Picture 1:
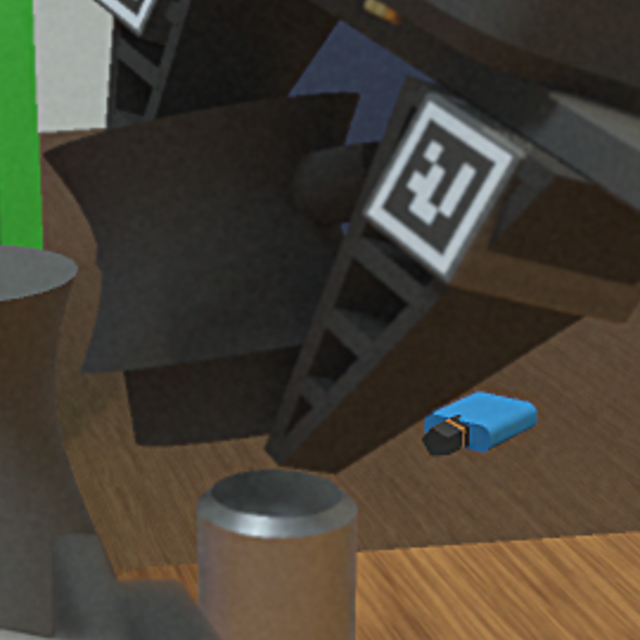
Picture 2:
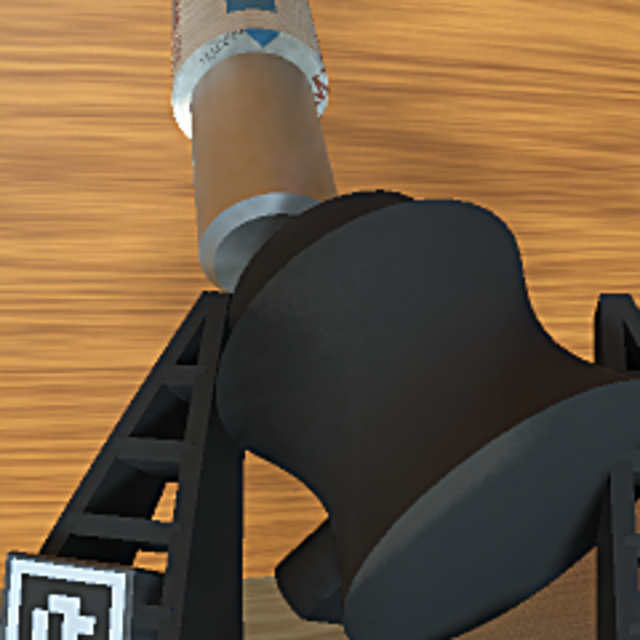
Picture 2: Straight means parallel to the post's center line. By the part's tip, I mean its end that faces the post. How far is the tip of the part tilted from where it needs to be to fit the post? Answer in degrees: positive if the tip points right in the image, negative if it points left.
-17.4°
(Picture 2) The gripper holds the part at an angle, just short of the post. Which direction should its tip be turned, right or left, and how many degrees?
Right, 17.4 degrees
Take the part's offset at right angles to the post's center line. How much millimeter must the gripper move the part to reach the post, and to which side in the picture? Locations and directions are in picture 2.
8 mm to the left
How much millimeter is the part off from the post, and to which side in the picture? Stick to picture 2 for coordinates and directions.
8 mm to the right
